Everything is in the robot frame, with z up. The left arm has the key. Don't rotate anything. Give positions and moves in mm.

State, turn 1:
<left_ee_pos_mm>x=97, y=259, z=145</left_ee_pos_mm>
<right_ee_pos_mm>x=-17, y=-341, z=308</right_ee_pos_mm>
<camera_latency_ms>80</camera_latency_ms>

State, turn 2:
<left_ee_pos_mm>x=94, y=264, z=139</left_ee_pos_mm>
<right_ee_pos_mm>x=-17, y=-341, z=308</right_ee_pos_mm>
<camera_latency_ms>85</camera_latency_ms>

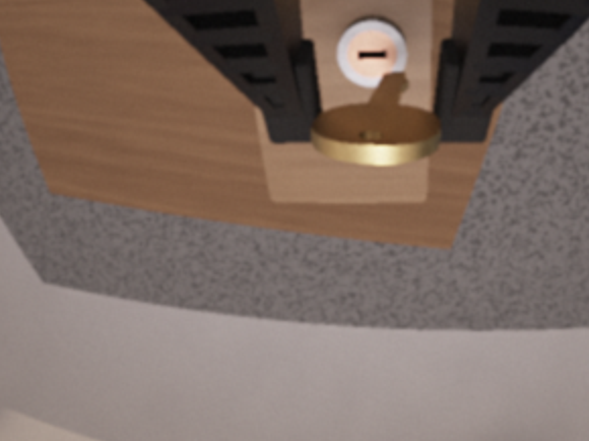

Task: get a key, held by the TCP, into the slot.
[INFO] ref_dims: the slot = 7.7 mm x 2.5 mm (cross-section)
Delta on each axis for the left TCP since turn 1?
x=-3, y=5, z=-6
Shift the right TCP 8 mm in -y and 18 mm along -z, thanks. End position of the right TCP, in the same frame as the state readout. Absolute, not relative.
x=-17, y=-349, z=290
